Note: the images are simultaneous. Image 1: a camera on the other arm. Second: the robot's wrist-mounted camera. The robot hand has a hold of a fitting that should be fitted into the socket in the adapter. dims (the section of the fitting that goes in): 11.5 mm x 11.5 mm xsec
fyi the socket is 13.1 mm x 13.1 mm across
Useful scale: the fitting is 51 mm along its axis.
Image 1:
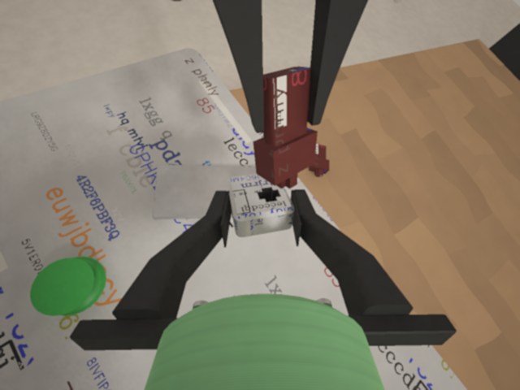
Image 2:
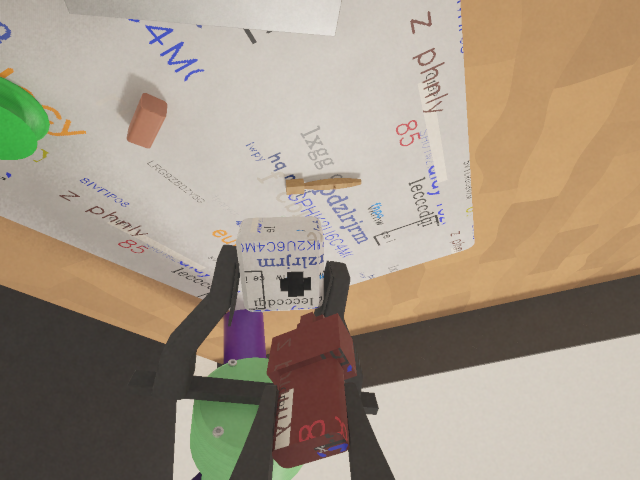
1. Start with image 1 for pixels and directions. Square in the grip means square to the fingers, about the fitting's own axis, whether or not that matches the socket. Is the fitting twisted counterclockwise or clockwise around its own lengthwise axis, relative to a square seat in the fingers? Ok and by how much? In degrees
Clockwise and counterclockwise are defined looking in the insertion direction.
Counterclockwise, 25.5°

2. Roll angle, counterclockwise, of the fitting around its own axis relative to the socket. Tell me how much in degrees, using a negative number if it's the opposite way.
25.5

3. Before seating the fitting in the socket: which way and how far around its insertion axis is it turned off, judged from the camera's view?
counterclockwise 25.5°

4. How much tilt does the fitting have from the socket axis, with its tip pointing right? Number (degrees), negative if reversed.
5.1

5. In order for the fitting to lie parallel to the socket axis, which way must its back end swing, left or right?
Right

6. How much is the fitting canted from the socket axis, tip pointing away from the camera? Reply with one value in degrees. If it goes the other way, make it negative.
-1.0

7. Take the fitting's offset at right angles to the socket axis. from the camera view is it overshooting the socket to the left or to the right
to the right

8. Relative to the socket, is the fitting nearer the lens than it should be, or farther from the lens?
Nearer
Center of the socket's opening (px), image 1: (268, 194)
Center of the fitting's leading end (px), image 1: (285, 182)
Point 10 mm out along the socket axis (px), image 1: (269, 181)
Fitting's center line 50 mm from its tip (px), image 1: (285, 76)
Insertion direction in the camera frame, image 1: [-0.01, 0.75, 0.66]
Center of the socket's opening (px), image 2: (295, 284)
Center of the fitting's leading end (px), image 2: (312, 323)
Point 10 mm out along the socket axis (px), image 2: (296, 299)
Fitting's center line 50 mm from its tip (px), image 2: (310, 445)
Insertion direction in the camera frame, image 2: [-0.09, -0.49, 0.87]
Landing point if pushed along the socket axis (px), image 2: (310, 300)
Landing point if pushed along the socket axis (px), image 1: (283, 202)
